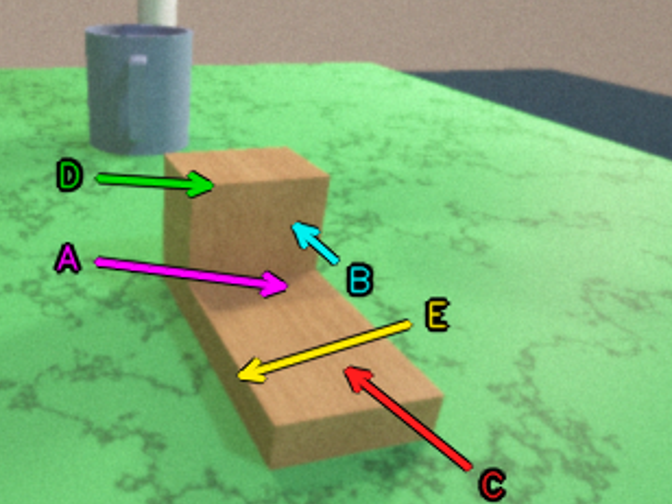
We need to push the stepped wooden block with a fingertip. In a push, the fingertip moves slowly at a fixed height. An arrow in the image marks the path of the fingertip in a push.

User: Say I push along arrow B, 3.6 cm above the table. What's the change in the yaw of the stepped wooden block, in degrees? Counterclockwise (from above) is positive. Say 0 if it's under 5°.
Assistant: 25
